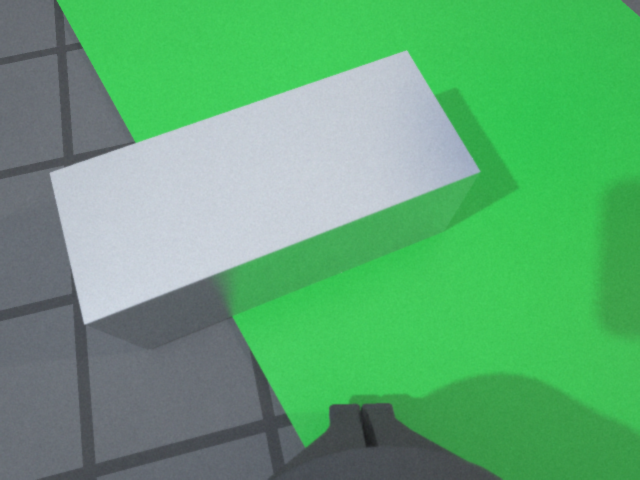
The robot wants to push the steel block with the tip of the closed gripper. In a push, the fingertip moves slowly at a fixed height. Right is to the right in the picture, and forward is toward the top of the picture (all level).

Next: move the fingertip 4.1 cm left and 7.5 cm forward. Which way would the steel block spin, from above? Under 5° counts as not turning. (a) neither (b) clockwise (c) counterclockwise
b

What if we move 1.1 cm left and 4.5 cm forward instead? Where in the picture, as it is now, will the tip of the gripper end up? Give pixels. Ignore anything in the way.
(324, 286)
